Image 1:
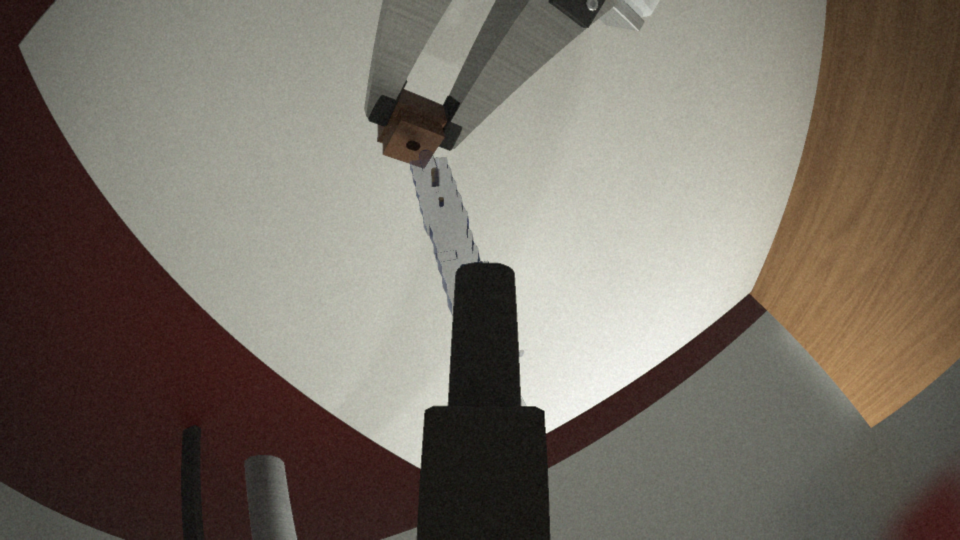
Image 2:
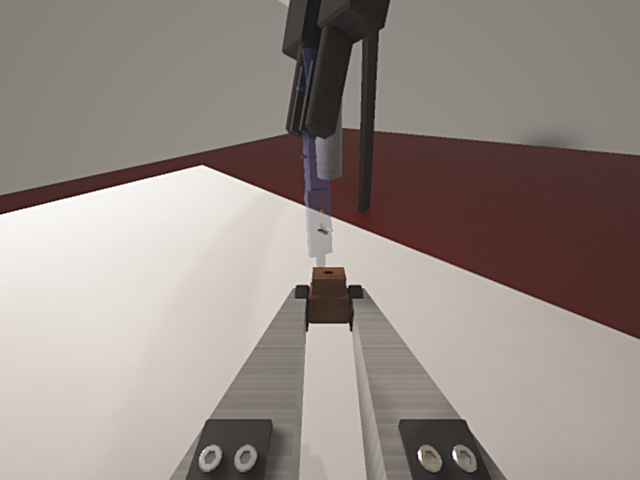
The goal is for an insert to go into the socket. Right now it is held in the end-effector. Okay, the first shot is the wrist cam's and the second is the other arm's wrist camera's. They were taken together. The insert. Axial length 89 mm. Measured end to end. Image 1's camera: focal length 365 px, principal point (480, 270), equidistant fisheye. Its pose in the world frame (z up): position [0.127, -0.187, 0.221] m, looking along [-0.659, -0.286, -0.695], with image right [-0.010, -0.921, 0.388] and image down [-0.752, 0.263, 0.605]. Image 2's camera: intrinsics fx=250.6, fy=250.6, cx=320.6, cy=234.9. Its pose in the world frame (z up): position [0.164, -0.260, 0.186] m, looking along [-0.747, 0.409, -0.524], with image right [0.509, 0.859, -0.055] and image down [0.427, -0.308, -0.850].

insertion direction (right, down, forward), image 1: [-0.19, -0.80, 0.57]
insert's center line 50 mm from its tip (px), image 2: (316, 161)
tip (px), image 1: (425, 152)
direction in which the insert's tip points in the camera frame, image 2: [0.03, 0.94, 0.33]
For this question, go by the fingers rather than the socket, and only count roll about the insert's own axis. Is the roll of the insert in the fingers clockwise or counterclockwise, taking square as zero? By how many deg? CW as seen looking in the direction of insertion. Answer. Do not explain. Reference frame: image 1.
clockwise, 4 degrees
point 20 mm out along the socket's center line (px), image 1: (417, 182)
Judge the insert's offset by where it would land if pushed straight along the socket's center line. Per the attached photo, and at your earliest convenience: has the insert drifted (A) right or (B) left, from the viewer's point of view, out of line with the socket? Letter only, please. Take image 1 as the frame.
A
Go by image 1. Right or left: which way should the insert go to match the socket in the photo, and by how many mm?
Left, 3.7 mm
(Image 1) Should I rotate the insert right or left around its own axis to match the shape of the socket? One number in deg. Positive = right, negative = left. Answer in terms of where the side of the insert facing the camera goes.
29
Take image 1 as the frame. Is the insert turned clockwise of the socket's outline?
No.
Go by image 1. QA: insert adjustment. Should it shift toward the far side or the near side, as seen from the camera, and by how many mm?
Near side, 1.4 mm
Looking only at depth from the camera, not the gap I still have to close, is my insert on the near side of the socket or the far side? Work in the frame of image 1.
It's on the far side.
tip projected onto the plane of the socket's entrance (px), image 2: (320, 273)
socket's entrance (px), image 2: (328, 272)
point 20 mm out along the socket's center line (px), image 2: (329, 233)
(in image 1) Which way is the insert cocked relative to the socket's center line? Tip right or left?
left
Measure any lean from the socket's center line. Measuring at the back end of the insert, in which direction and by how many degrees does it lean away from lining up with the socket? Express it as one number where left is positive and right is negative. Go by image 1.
-4°
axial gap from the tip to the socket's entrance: 3.0 mm
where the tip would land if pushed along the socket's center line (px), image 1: (424, 147)
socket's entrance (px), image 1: (413, 145)
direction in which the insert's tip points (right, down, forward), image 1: [-0.27, -0.75, 0.60]
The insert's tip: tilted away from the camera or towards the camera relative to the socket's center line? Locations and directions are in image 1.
away
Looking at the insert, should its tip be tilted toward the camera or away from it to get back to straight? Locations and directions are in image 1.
toward
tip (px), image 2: (320, 267)
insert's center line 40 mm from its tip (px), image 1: (449, 233)
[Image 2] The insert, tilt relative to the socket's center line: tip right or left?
right
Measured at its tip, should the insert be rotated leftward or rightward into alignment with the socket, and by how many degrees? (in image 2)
Leftward, 2°
